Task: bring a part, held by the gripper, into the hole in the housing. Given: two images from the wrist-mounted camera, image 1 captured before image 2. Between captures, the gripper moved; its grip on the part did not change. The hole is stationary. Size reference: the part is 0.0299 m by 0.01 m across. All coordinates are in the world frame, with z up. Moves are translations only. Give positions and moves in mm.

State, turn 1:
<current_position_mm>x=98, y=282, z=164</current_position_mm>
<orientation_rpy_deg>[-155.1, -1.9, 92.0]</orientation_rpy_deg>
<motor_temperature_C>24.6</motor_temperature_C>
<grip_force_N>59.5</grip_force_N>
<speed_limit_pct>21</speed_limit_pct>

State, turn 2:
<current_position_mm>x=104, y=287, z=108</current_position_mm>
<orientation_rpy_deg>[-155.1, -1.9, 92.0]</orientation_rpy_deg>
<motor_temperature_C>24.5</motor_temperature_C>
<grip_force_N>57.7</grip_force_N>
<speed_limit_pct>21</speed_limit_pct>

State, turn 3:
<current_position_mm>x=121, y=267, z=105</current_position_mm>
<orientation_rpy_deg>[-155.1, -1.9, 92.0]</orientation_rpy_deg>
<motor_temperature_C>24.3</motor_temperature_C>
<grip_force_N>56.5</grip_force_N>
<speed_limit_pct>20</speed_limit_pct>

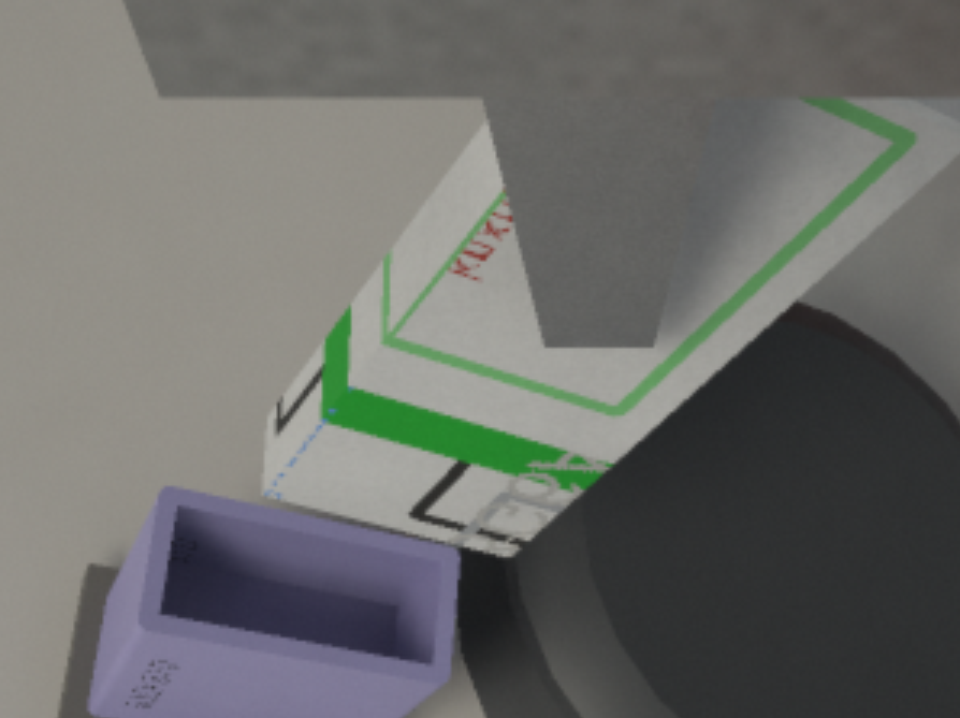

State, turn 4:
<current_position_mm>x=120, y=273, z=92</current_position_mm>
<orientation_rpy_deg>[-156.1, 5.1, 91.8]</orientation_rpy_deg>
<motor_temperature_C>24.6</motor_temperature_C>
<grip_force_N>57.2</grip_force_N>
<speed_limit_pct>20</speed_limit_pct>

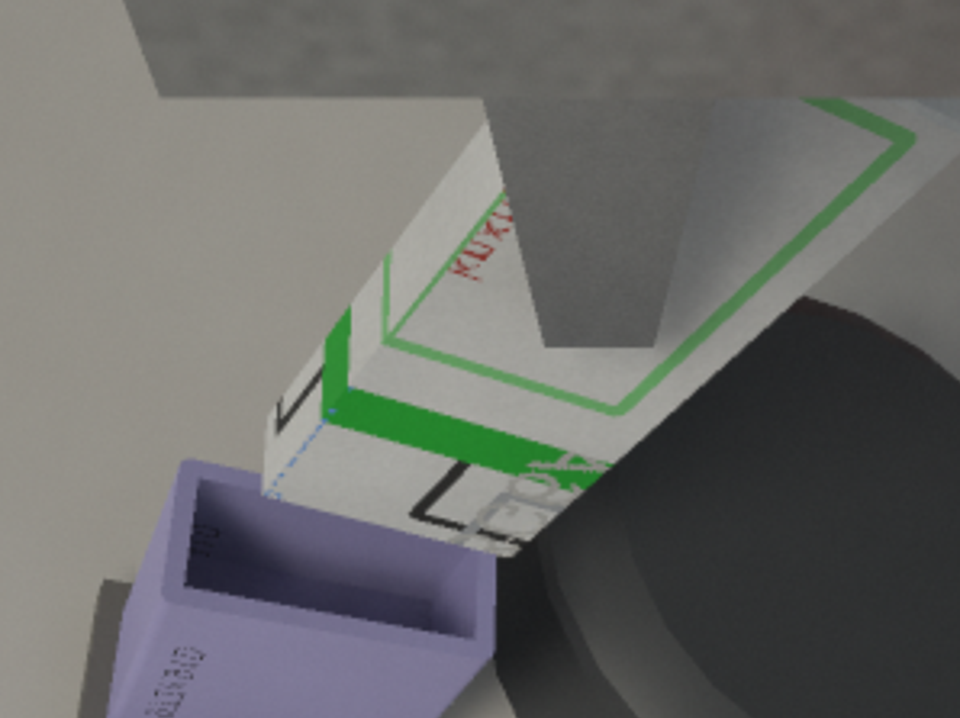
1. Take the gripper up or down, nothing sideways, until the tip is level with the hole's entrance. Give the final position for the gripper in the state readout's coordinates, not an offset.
x=120, y=273, z=81
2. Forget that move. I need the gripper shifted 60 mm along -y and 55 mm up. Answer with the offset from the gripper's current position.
x=0, y=-60, z=55
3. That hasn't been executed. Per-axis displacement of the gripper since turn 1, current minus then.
x=22, y=-9, z=-72
